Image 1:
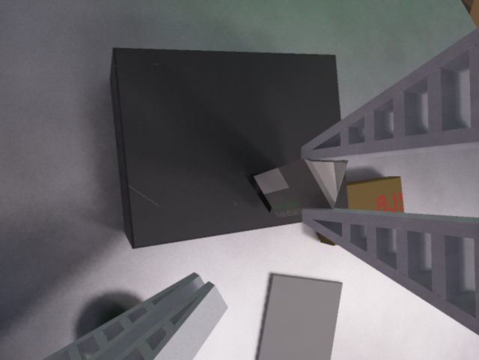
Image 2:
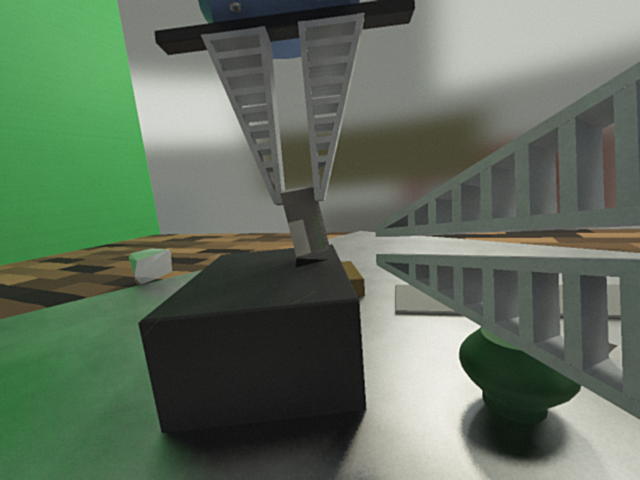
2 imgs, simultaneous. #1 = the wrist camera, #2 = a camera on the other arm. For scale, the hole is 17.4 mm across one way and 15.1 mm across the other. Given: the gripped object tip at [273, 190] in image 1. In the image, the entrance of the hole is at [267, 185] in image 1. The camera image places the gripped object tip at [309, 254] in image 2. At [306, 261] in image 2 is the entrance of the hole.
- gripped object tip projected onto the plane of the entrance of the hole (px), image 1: [269, 190]
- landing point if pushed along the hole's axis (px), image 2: [310, 261]
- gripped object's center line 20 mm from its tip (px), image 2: [299, 211]
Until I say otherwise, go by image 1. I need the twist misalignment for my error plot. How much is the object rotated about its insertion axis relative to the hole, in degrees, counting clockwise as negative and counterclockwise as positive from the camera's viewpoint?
-5°
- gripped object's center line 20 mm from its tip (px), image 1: [308, 181]
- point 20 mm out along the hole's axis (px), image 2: [302, 218]
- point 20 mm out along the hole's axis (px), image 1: [295, 186]
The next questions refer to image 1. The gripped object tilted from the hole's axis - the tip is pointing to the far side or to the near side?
near side
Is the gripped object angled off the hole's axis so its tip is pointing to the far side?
no
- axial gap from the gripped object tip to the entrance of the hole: 3.2 mm
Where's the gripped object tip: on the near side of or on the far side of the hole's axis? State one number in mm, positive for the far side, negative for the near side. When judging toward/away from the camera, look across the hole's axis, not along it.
1.0
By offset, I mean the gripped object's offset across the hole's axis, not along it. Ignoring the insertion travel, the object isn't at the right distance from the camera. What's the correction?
Bring it closer to the camera.
